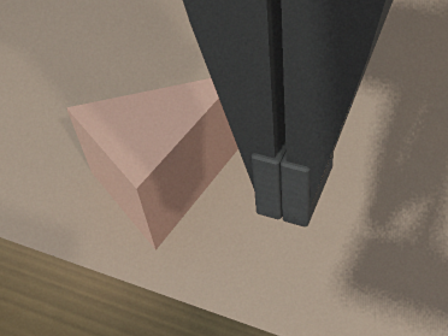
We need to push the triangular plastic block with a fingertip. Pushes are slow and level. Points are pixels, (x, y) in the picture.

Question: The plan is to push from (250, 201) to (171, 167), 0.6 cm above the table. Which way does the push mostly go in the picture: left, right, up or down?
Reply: left

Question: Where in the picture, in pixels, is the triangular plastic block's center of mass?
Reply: (159, 153)

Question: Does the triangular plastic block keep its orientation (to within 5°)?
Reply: No.
